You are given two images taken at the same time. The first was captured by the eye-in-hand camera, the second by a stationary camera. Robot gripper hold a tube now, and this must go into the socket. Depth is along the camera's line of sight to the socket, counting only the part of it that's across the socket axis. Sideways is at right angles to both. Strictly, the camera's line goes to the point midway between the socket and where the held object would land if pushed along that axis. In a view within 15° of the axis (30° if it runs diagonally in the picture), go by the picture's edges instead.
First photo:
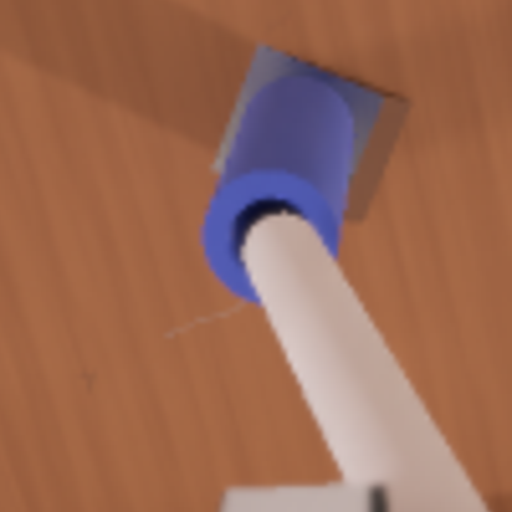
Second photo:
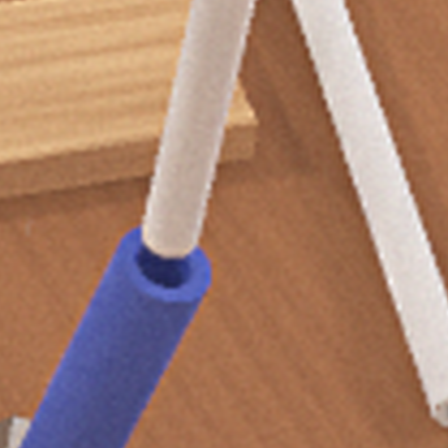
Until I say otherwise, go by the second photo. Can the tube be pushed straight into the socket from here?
No. Tilt the tube's back end 9 deg to the right and 7 deg further from the camera, pivoting on its tip. Shift the tube 1 mm to the right and 1 mm further from the camera. Then push it straight in.
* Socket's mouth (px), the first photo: [270, 238]
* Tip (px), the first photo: [282, 253]
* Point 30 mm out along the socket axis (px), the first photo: [247, 329]
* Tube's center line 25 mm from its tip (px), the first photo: [321, 325]
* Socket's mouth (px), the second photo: [164, 263]
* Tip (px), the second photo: [169, 235]
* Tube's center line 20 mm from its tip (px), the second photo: [191, 139]
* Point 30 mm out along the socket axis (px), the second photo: [239, 117]
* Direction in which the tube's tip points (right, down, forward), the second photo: [-0.08, 0.65, 0.76]
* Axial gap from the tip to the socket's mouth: 6 mm
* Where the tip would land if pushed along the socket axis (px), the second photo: [154, 265]
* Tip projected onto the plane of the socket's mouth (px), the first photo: [286, 235]

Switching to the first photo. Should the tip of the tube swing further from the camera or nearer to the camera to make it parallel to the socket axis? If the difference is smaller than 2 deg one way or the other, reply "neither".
Nearer

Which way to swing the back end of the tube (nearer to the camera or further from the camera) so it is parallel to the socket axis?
Further

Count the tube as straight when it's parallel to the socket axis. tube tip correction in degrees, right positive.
11
